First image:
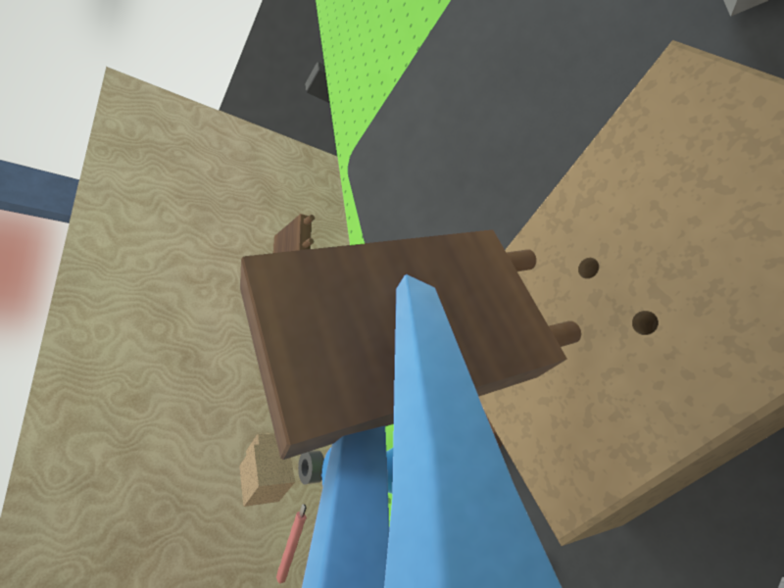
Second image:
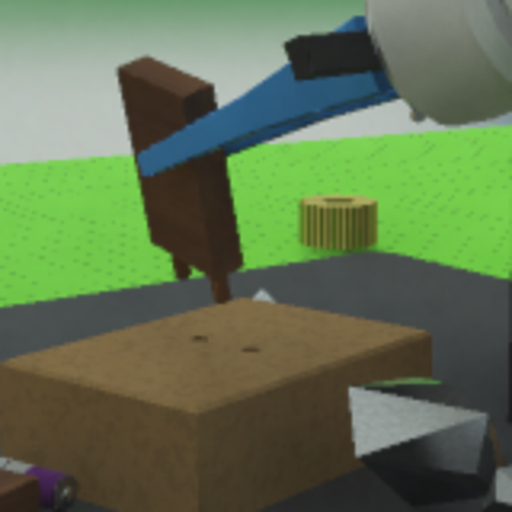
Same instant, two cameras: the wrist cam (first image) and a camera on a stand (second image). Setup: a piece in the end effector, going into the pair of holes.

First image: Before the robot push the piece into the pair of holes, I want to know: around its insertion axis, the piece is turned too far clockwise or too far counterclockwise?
Too far clockwise
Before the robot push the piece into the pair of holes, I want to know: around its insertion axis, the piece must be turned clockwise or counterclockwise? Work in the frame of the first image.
Counterclockwise
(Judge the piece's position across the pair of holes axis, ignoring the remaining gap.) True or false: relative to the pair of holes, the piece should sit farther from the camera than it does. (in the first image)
False
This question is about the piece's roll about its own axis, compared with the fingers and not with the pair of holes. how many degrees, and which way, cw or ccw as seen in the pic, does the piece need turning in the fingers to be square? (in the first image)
17.6° ccw
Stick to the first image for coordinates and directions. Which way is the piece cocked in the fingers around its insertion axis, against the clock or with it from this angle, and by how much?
With the clock, 17.6°
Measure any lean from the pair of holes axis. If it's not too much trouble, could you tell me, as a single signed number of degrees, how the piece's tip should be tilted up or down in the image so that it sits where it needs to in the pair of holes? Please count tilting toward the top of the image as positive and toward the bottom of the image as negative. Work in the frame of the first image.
-19.3°
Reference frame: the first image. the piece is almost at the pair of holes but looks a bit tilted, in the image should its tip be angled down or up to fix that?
its tip should be angled down.
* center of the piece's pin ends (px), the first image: (551, 293)
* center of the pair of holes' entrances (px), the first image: (614, 293)
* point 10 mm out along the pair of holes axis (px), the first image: (594, 287)
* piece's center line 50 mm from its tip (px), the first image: (367, 332)
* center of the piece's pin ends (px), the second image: (203, 288)
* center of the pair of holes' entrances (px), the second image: (224, 344)
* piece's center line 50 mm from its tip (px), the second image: (175, 140)
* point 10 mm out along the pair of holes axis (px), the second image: (224, 312)
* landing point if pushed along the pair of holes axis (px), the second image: (203, 347)
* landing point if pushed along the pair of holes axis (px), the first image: (589, 304)
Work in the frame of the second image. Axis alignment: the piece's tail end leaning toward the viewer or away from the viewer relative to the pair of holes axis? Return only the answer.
toward
